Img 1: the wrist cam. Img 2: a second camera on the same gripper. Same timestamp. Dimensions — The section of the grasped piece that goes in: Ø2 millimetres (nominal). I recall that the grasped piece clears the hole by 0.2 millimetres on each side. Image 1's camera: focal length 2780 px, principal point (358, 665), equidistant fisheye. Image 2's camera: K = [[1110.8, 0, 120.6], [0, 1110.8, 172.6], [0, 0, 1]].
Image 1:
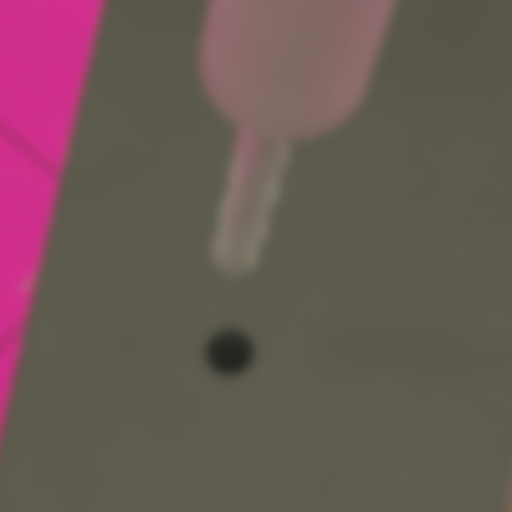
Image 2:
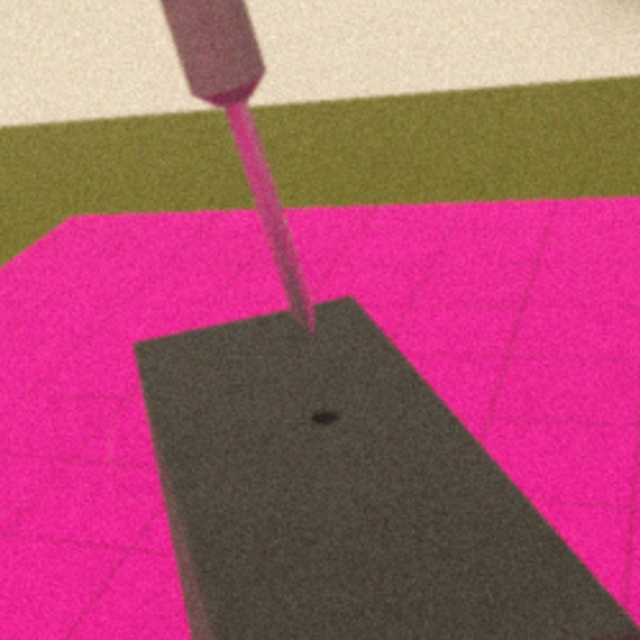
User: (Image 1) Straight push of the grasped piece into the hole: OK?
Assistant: Not yet. Tilt the grasped piece's tail end 8° to the left and 3° further from the camera, pivoting on its leading end. Shift the grasped piece 0.6 mm to the left and 0.7 mm nearer to the camera. Then push it straight in.
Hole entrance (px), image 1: (229, 352)
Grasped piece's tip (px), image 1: (229, 275)
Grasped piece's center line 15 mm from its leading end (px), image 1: (262, 146)
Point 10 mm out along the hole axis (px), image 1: (216, 273)
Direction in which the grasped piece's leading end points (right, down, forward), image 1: [-0.13, 0.21, 0.97]
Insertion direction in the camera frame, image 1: [0.01, 0.24, 0.97]
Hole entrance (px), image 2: (325, 417)
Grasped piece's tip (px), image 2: (312, 338)
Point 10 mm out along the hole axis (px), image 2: (309, 311)
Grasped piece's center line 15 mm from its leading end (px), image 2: (258, 175)
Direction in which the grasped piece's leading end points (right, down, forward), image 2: [0.33, 0.91, 0.25]
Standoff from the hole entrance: 7.9 mm
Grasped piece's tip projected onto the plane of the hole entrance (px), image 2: (325, 423)
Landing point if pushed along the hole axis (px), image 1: (239, 337)
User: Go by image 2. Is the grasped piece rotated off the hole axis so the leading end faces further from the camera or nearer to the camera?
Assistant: Further
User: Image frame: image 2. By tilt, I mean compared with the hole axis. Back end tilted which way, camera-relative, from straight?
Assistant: Toward the camera.
